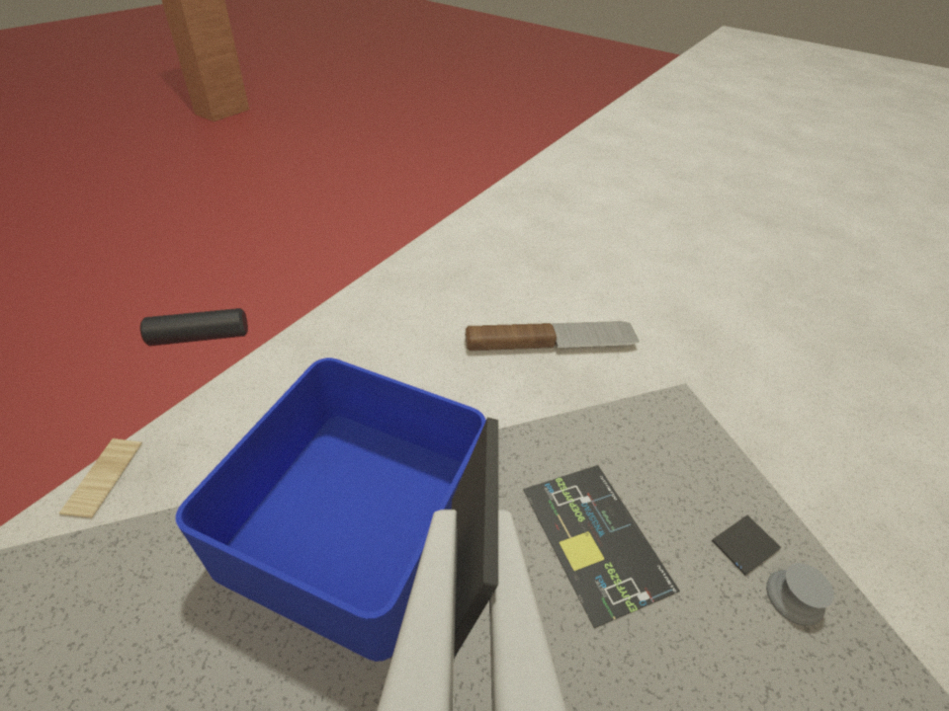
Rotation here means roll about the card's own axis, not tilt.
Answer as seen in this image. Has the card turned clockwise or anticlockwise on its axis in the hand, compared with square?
Clockwise
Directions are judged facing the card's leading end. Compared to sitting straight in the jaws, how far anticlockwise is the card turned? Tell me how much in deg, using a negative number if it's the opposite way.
17
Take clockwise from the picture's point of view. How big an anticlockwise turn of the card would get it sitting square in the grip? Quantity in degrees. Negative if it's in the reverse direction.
17
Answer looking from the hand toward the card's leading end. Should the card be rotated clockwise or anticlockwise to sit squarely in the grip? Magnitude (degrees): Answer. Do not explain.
17 degrees anticlockwise
